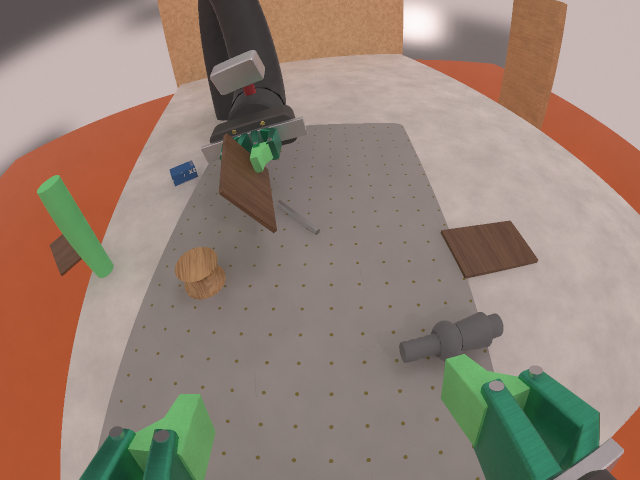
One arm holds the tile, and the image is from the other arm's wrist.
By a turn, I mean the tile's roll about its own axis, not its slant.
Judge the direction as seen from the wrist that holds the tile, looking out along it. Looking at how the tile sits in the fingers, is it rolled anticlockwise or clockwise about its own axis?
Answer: Clockwise
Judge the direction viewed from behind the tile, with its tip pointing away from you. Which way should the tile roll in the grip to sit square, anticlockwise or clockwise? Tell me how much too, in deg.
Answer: Anticlockwise, 23°
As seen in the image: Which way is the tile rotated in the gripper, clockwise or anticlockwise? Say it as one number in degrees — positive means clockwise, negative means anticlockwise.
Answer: -23
